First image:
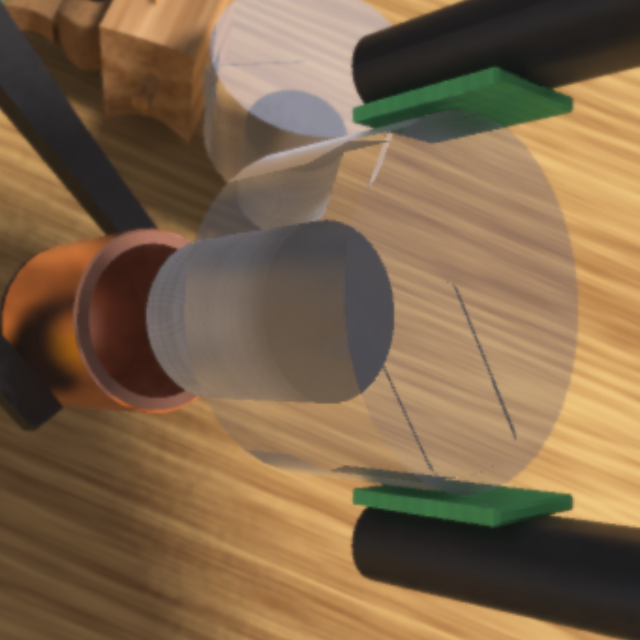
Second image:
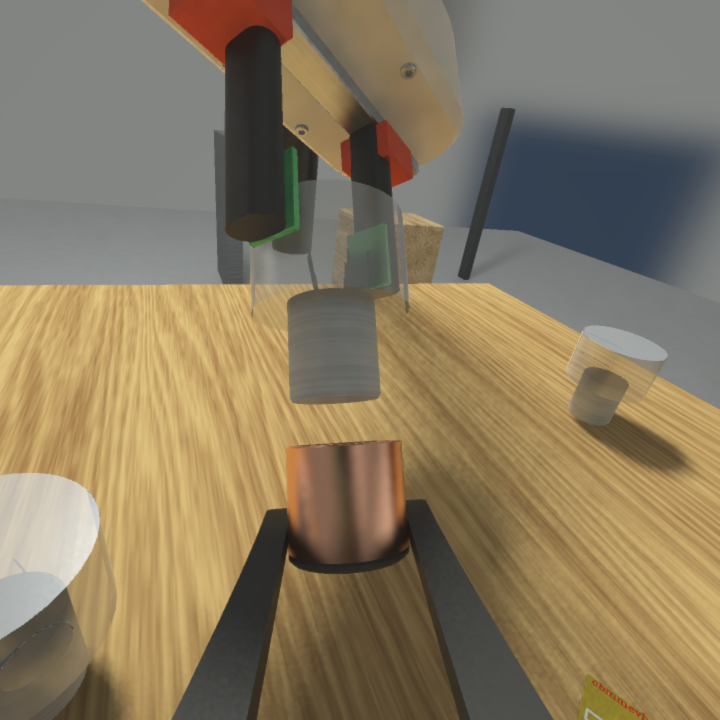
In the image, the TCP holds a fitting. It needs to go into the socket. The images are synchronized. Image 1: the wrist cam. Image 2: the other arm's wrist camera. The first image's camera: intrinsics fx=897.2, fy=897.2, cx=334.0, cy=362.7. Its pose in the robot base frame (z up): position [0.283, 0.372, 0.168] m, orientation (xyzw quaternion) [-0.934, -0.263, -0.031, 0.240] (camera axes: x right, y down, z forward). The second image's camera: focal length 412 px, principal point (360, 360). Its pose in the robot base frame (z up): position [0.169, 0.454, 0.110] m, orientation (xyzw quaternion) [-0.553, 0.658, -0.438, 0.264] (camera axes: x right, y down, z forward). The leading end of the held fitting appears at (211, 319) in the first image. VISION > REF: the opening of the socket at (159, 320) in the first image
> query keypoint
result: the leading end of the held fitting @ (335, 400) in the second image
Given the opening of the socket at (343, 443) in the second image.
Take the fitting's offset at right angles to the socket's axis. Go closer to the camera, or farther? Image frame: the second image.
Closer.
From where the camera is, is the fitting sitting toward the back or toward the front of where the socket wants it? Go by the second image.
back
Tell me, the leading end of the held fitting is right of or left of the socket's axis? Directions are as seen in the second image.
Left
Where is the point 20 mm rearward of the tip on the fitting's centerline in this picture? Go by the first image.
(301, 313)
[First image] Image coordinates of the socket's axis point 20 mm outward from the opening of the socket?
(238, 316)
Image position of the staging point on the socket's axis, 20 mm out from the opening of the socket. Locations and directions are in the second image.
(339, 364)
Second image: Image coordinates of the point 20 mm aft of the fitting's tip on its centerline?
(332, 325)
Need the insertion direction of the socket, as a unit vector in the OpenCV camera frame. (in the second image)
[0.06, 0.98, -0.18]
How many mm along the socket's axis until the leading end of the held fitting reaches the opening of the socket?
11 mm
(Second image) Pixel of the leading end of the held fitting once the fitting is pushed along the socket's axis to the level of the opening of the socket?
(337, 443)
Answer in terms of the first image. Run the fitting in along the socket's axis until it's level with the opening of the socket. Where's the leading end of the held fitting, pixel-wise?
(169, 321)
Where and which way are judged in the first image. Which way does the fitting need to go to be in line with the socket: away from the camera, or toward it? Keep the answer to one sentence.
It needs to go toward the camera.
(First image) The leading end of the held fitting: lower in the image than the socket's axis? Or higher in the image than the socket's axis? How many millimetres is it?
0 mm
